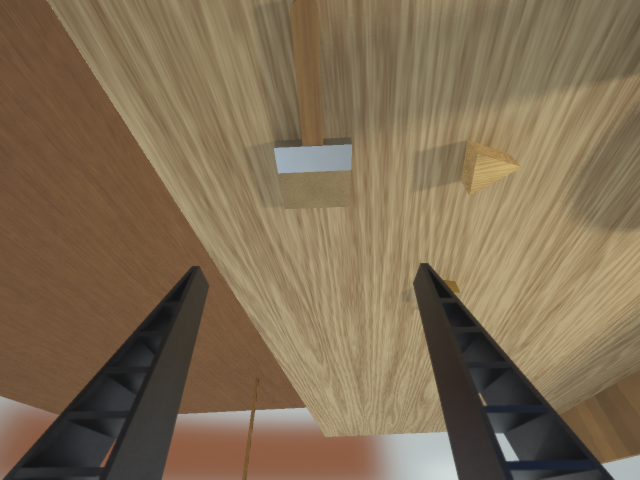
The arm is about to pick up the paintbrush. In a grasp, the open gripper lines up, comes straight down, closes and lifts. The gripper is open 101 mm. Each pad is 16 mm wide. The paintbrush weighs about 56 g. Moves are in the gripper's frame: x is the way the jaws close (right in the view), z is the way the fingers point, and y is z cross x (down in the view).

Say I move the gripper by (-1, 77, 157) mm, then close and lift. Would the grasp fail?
No.
